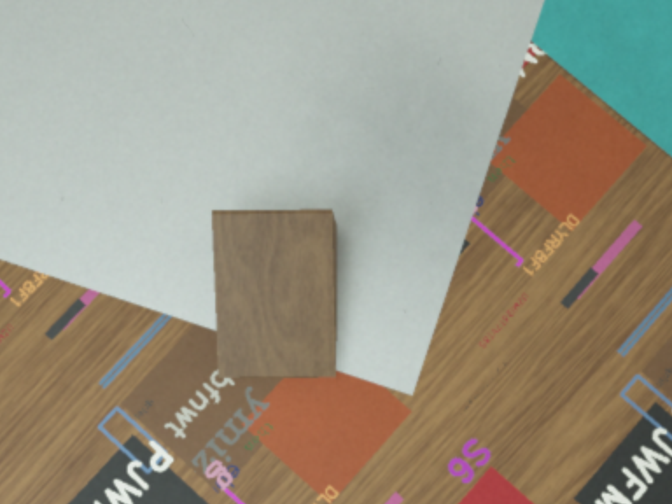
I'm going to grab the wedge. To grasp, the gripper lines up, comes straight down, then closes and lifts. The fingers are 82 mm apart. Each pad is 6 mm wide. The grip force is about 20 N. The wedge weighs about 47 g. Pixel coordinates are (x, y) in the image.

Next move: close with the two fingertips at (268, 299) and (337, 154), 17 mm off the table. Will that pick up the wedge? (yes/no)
no
